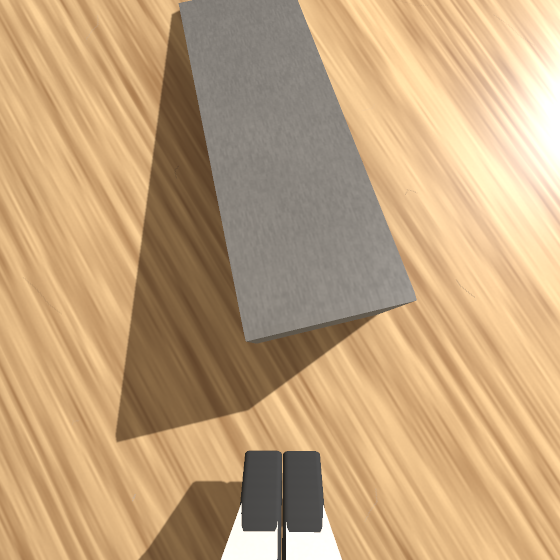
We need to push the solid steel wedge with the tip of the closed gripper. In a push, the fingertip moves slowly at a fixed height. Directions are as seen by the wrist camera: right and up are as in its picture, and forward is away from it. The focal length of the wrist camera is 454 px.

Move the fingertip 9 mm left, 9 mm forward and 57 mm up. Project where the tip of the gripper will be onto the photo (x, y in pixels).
(250, 266)

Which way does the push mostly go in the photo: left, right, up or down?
up

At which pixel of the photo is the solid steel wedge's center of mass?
(286, 186)

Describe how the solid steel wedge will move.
It slides, and turns clockwise by about 10° (seen from above).

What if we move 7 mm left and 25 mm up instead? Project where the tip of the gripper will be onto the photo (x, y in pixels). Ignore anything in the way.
(255, 382)
